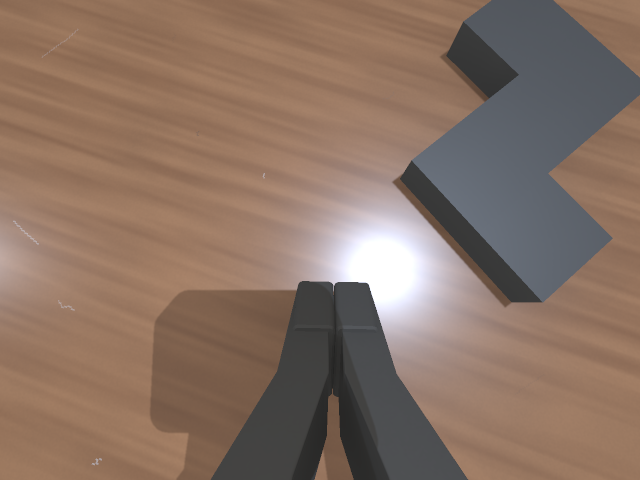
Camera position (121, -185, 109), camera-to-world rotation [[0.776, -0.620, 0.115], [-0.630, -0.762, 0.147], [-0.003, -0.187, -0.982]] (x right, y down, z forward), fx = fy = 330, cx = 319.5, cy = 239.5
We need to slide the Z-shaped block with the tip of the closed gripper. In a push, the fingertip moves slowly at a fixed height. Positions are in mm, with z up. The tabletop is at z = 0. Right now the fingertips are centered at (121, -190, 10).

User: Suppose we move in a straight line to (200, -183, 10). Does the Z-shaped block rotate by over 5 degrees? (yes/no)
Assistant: no

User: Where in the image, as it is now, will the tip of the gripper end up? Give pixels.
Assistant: (507, 141)
